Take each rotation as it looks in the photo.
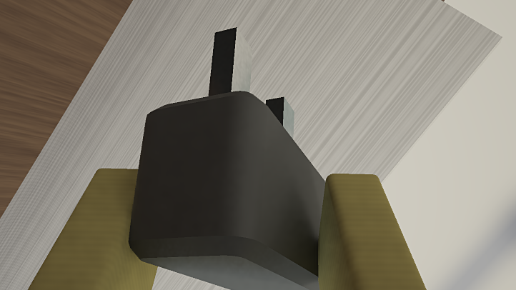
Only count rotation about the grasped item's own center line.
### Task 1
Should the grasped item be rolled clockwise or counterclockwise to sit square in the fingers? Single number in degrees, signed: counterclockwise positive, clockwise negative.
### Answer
-25
